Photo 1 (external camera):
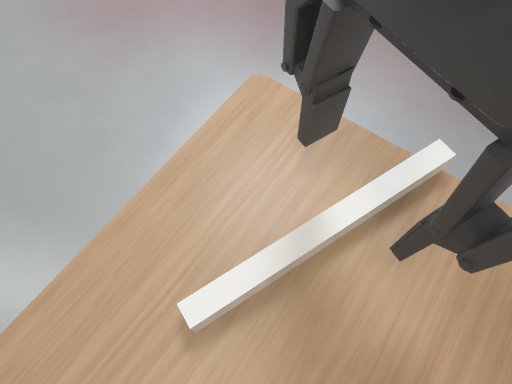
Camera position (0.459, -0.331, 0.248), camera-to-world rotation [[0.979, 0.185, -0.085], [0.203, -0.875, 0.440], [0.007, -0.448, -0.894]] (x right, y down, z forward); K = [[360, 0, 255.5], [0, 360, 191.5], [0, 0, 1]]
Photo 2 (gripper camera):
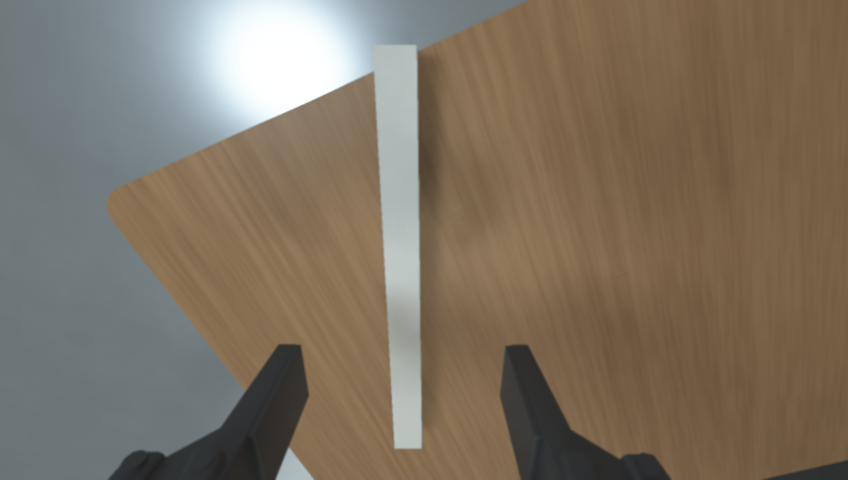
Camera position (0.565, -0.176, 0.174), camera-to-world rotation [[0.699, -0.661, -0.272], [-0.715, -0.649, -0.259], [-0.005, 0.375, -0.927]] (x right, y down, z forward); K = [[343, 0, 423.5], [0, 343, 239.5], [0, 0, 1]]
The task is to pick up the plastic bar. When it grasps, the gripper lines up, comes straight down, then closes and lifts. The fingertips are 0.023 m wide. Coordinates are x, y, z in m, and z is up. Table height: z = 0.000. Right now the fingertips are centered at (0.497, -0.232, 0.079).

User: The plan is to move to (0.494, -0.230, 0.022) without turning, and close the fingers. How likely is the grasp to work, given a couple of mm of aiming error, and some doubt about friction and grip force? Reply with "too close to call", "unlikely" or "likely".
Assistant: too close to call
